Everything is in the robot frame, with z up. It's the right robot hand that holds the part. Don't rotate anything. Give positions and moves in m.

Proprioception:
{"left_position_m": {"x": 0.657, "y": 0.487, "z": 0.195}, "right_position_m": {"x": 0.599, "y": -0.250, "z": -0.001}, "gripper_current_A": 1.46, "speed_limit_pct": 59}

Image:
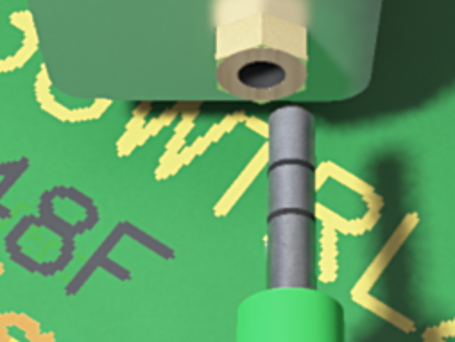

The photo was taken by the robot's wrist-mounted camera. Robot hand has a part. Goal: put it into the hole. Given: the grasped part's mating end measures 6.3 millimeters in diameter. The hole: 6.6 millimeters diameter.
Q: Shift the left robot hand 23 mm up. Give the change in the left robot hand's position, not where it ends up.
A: {"x": 0.000, "y": 0.000, "z": 0.023}

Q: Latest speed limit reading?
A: 59%
